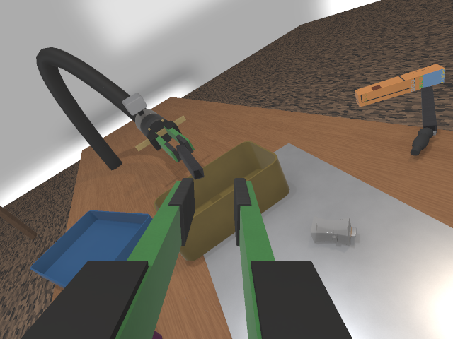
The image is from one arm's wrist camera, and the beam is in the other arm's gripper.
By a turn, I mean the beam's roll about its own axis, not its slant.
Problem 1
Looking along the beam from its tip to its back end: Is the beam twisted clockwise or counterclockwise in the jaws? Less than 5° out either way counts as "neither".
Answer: Clockwise

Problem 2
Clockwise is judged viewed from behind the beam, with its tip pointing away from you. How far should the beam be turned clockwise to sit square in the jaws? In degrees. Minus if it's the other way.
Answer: 20

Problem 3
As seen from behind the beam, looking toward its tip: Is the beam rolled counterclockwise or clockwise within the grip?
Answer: Counterclockwise

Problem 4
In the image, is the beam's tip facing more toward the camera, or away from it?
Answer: Toward

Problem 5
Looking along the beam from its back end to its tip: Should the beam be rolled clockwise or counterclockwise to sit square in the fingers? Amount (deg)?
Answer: Clockwise, 20°
